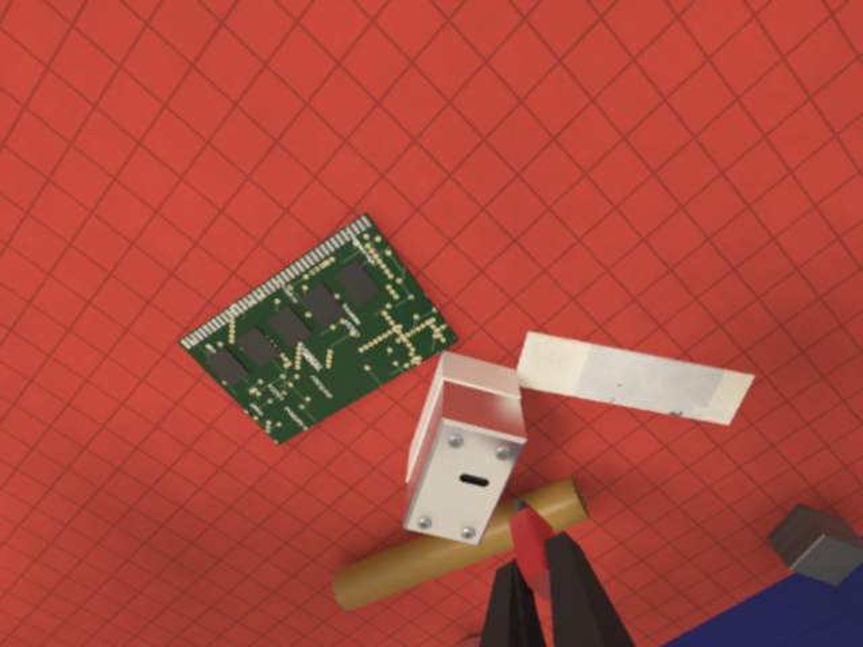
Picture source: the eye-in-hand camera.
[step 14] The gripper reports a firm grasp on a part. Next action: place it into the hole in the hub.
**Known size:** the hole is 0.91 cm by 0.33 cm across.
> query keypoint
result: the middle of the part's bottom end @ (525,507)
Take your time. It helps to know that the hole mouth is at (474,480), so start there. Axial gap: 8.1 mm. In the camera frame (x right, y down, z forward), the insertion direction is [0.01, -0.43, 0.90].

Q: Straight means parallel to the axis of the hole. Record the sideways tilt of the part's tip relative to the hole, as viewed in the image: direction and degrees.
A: Left, 4°
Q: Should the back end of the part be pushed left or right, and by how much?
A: Left, 4°
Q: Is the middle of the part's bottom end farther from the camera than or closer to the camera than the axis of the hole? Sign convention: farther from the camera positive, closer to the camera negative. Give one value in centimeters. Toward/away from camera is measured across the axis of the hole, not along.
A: 0.39
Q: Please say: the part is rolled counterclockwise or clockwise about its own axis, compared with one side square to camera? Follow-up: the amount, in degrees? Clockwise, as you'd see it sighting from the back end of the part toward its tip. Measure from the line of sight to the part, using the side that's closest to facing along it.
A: Counterclockwise, 25 deg
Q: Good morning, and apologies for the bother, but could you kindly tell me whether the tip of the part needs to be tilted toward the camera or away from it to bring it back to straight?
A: Toward
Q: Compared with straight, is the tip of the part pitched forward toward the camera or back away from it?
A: The tip is pitched back away from the camera.
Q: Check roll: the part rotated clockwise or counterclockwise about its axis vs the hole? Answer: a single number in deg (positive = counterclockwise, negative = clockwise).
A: -33
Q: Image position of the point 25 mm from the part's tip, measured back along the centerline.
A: (545,579)
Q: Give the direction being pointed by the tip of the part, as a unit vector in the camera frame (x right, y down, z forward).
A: [-0.05, -0.36, 0.93]
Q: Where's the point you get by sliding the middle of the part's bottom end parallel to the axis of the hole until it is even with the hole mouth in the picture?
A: (521,486)
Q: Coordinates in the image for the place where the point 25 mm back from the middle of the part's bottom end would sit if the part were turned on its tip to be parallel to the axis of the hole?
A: (538,585)
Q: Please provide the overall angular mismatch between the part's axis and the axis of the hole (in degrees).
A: 6 deg
